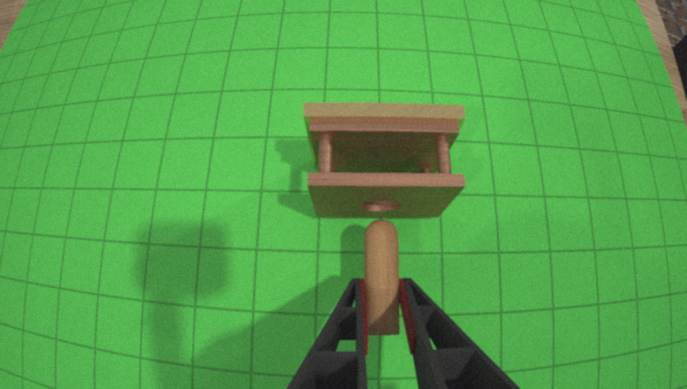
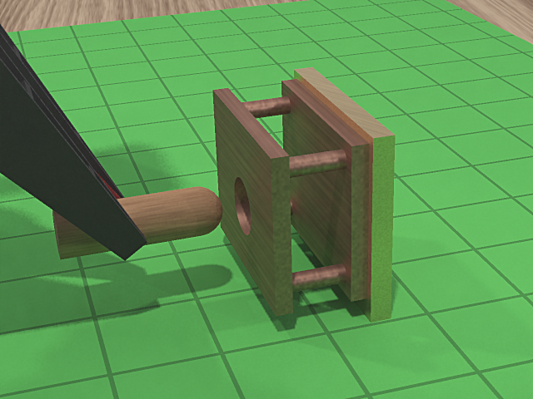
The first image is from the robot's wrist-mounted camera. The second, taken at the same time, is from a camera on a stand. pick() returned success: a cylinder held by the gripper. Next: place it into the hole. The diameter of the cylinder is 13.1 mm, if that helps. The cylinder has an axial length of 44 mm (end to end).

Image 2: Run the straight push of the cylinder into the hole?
Yes. It's lined up and straight, so push it straight in.
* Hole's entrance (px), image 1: (380, 206)
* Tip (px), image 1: (380, 220)
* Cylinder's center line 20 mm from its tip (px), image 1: (381, 271)
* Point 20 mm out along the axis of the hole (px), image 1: (381, 256)
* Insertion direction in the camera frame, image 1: [0.01, -0.96, 0.29]
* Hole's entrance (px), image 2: (242, 206)
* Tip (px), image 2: (221, 207)
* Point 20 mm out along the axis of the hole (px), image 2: (169, 218)
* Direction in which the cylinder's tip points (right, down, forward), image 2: [0.95, -0.15, 0.25]
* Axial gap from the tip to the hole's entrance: 5.8 mm
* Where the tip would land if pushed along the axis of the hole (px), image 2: (242, 204)
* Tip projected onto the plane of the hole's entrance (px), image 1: (380, 205)
